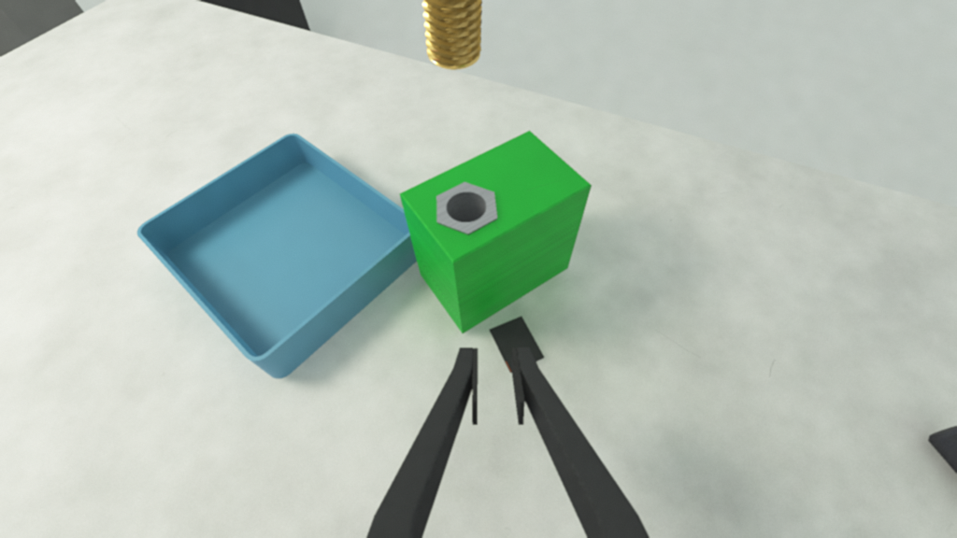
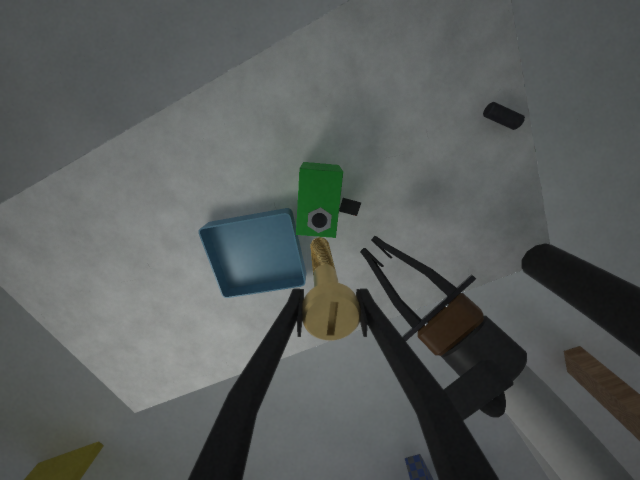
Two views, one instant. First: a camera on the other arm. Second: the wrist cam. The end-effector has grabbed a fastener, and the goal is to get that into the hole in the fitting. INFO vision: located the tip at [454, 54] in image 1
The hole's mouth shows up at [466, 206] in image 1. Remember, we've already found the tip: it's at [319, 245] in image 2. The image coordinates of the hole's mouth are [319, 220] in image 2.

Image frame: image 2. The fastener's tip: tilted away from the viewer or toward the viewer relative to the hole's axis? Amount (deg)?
0°
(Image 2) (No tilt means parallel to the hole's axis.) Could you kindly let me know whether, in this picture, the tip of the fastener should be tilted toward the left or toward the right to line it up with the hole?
The tip should be tilted toward the right.
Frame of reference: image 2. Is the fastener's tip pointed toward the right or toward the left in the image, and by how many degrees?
Toward the left, 4°
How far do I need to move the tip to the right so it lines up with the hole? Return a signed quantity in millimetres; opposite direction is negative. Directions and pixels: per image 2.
-0.4
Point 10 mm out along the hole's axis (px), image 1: [465, 193]
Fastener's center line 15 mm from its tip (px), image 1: [452, 11]
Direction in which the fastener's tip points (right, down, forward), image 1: [-0.02, 0.50, 0.87]
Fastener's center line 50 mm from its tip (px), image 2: [323, 267]
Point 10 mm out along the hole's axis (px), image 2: [319, 222]
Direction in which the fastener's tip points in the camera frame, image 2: [-0.07, -0.37, 0.93]
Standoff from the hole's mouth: 84.7 mm
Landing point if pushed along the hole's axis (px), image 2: [319, 221]
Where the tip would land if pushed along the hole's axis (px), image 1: [465, 208]
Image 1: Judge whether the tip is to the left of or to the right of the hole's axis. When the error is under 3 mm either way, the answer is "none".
none
